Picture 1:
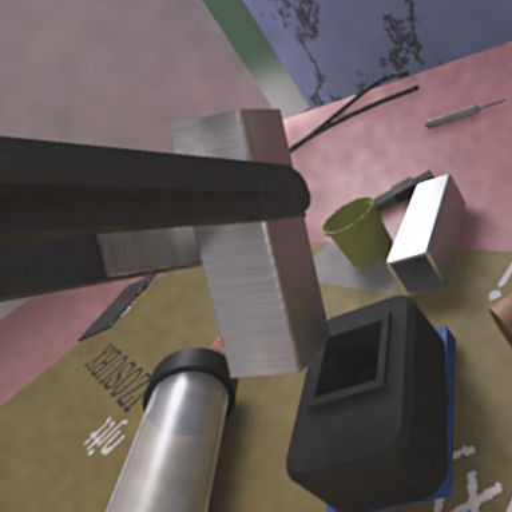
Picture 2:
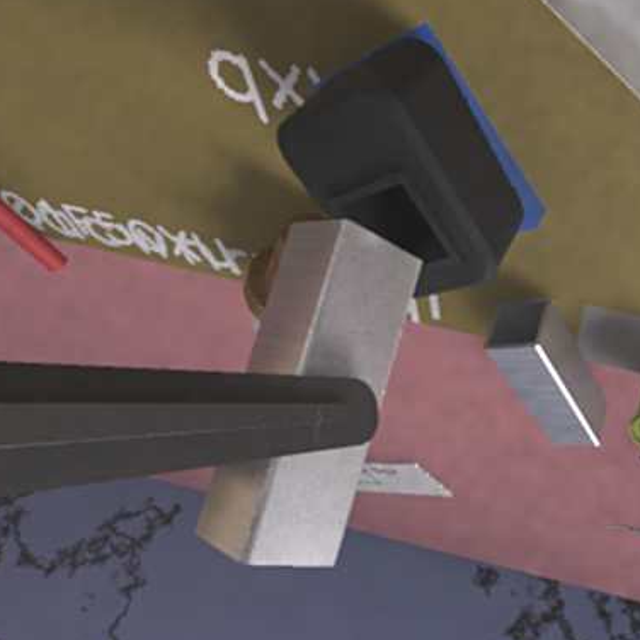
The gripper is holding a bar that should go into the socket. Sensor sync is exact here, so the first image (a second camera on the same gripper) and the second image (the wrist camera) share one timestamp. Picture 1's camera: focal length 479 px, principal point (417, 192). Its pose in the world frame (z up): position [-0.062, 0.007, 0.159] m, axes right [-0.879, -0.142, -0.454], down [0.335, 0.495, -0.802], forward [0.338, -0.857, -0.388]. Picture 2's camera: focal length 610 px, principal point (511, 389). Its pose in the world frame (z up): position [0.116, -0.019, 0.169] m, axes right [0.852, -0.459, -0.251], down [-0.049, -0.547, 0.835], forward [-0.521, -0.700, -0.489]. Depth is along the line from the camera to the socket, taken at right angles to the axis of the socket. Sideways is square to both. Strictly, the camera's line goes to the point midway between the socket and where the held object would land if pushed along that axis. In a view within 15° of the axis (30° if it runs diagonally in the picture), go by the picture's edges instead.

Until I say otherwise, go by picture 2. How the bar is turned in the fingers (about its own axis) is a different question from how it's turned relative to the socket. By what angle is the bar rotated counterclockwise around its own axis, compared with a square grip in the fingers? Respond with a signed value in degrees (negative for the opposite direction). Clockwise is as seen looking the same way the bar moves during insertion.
10

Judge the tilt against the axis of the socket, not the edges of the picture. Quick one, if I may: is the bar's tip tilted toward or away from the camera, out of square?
Toward

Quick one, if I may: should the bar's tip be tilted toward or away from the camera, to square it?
Away

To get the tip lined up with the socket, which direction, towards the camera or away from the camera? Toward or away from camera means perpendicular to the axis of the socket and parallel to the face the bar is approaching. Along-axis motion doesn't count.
Away

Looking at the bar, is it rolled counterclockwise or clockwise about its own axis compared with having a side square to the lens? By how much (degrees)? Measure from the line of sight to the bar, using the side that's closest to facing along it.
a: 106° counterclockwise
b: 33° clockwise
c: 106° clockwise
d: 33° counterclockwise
b
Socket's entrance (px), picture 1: (349, 357)
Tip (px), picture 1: (283, 354)
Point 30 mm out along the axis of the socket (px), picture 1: (288, 294)
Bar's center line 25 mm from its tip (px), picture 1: (261, 264)
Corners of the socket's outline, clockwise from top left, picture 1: (326, 337), (382, 319), (376, 379), (314, 397)
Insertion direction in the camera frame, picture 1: [0.46, 0.72, 0.52]
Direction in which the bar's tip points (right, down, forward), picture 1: [0.18, 0.97, 0.14]
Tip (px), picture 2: (357, 243)
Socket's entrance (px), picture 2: (395, 232)
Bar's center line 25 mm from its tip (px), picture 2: (322, 360)
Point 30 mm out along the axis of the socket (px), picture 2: (332, 317)
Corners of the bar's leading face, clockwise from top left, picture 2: (288, 222), (346, 218), (425, 262), (365, 262)
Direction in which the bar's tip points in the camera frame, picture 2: [0.26, -0.96, 0.10]
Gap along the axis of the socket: 19 mm
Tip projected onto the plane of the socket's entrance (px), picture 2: (397, 192)
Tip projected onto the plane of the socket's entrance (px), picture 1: (323, 390)
